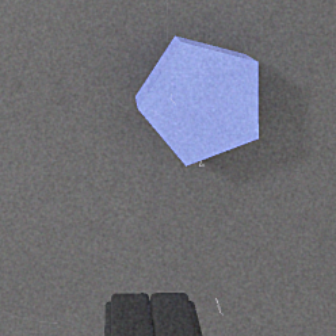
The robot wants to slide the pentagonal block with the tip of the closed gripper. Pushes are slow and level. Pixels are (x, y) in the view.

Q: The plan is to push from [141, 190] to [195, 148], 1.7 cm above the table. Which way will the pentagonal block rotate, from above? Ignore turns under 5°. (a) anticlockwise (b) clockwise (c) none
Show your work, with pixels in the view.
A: In the view, it goes mostly right.
The center of mass is at [200, 98].
The push's line passes below the center of mass.
Pushing right, below the center of mass, turns it counterclockwise.
Answer: a
